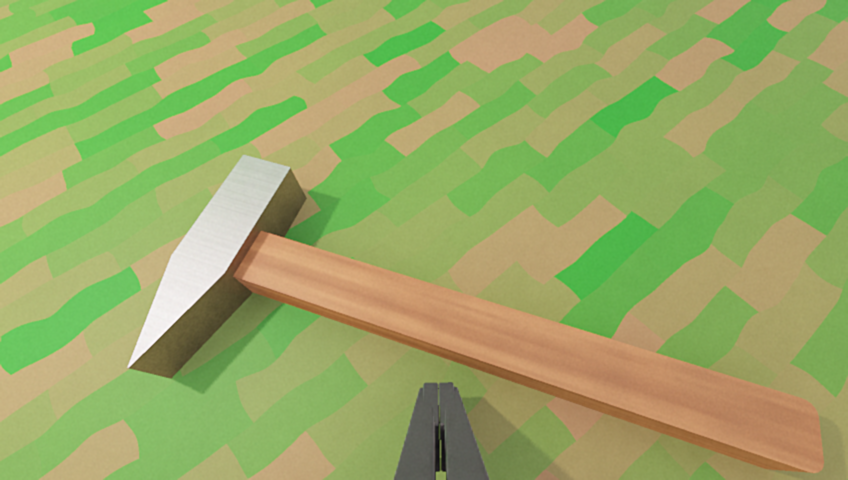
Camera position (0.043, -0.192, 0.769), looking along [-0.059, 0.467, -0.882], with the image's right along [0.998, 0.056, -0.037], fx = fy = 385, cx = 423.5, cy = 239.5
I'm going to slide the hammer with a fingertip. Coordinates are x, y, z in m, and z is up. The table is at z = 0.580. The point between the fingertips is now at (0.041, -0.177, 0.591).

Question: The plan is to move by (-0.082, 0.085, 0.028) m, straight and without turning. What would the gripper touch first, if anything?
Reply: The hammer

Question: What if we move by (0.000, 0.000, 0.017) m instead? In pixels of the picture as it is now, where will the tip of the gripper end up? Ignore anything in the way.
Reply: (438, 399)

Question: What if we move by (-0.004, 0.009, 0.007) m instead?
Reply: (431, 379)
